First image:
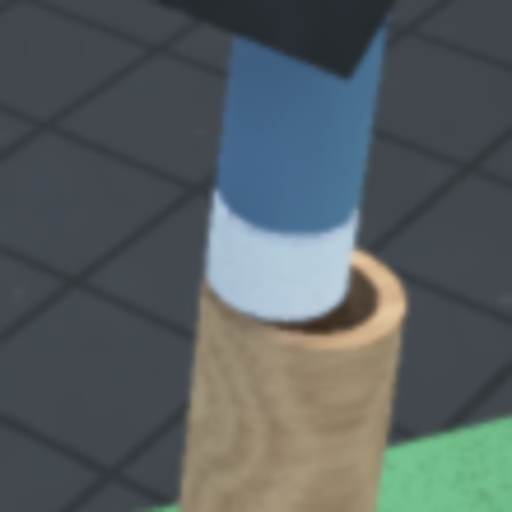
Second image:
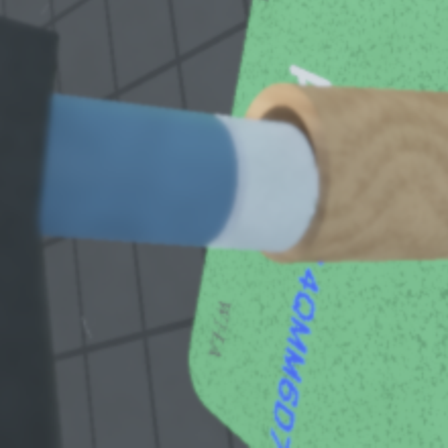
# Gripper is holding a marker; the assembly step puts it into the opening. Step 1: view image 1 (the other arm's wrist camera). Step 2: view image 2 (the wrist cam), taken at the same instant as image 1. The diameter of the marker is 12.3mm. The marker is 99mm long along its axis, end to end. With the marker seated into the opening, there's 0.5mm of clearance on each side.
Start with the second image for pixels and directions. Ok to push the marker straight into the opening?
No. Swing the marker's back end 4° toward the bottom of the picture and 3° away from the viewer, pivoting on its leading end. Shift the marker 1.5 mm toward the top of the picture and 2.1 mm away from the viewer. Then guide it straight in.
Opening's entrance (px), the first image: (303, 290)
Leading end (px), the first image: (275, 283)
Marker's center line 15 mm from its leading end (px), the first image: (294, 142)
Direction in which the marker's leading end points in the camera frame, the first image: [-0.07, 0.88, 0.47]
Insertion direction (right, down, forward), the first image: [-0.07, 0.92, 0.39]
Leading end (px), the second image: (286, 187)
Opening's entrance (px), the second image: (280, 171)
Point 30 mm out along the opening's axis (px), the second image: (1, 167)
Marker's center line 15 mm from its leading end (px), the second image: (156, 174)
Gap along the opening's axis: 0.6 mm
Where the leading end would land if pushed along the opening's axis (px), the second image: (291, 187)
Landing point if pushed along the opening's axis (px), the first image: (274, 289)
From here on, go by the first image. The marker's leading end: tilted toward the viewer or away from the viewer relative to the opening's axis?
Away
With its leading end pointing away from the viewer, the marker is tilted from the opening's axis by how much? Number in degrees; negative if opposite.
5
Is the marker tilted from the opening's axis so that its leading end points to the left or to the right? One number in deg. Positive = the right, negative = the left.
-1
